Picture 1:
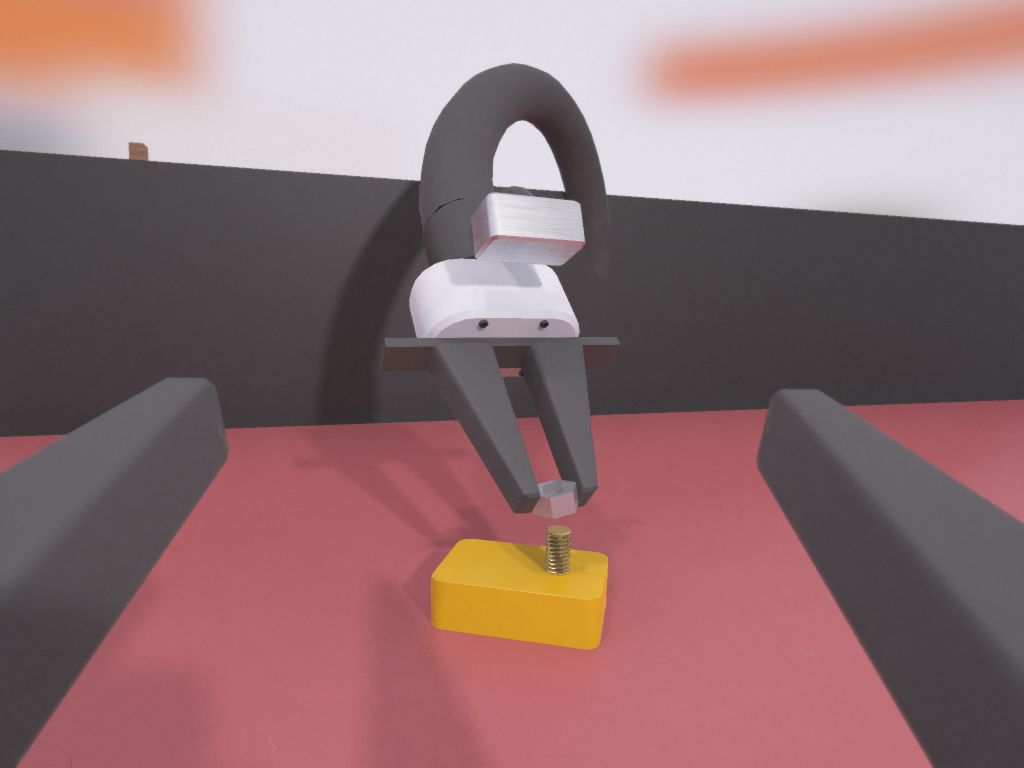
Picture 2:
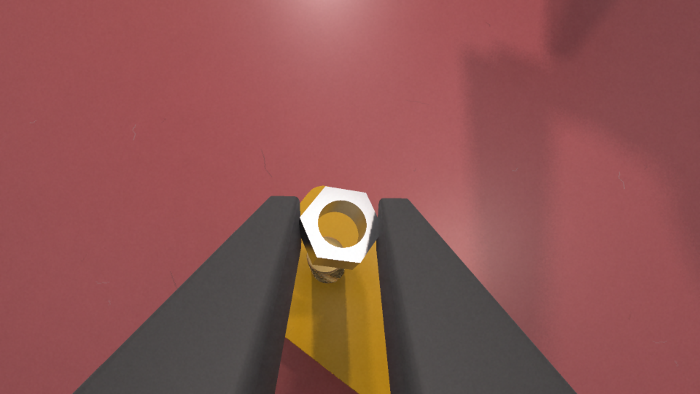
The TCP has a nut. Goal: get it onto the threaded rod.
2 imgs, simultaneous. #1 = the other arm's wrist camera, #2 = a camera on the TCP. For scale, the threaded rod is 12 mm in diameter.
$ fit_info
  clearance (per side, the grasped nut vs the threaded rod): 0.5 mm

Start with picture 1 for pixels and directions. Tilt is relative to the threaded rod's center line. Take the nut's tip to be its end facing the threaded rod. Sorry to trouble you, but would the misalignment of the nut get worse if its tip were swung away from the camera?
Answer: Yes

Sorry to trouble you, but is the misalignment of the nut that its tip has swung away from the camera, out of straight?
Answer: Yes

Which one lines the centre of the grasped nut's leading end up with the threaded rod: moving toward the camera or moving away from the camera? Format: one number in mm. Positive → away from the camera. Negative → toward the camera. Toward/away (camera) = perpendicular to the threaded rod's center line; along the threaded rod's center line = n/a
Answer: 4

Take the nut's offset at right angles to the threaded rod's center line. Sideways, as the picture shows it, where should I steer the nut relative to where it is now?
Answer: Further right

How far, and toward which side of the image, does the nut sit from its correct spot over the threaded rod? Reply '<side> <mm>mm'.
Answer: left 1mm

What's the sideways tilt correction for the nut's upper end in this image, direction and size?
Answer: Right, 9°

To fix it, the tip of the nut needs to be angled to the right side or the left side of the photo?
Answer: It needs to be angled to the left side.
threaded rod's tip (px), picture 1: [558, 529]
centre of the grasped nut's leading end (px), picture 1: [556, 508]
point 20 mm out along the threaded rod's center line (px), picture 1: [560, 488]
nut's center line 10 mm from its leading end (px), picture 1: [553, 488]
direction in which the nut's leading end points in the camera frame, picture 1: [0.15, 0.97, 0.21]
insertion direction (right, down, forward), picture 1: [-0.02, 0.99, 0.14]
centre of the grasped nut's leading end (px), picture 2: [335, 233]
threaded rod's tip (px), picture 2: [325, 254]
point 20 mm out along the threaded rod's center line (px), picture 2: [322, 237]
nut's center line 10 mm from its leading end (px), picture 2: [342, 223]
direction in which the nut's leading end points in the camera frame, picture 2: [-0.20, 0.34, 0.92]
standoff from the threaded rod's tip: 11 mm
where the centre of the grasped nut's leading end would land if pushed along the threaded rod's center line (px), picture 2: [336, 243]
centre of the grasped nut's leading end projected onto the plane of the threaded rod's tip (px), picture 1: [555, 532]
